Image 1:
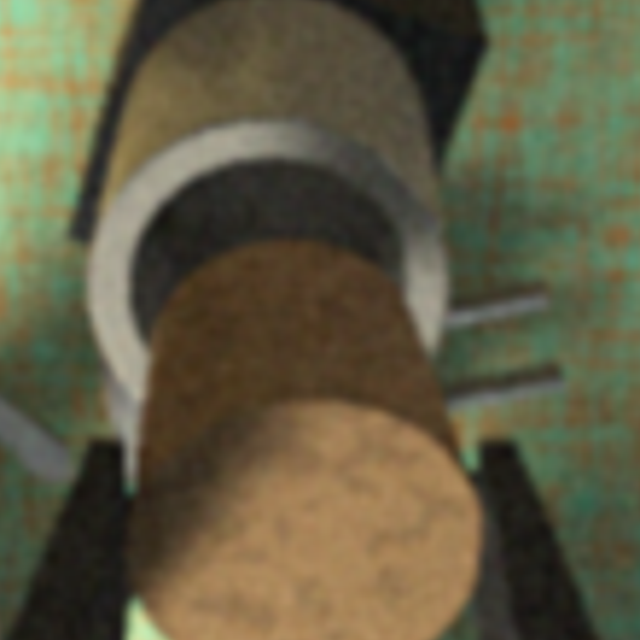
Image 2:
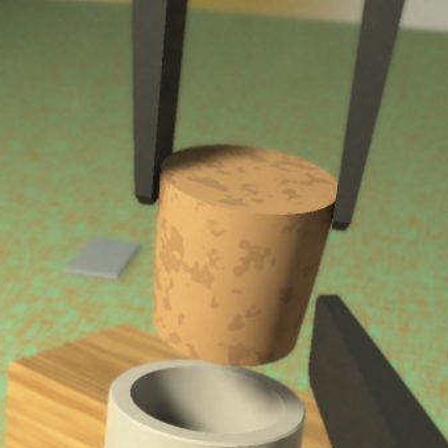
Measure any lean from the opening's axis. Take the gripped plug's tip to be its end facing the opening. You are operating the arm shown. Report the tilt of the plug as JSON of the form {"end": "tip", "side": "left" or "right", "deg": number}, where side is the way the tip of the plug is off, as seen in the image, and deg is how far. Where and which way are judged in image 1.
{"end": "tip", "side": "left", "deg": 4}
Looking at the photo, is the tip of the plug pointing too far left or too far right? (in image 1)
It's pointing too far left.
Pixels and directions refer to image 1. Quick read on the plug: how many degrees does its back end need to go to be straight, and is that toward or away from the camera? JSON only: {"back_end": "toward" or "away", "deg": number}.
{"back_end": "toward", "deg": 8}
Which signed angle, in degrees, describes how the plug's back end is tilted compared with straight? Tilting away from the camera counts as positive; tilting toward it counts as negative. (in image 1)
+8°
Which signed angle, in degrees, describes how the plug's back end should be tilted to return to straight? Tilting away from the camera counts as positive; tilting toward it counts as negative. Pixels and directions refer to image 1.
-8°
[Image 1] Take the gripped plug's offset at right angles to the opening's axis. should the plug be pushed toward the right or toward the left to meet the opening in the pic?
toward the left
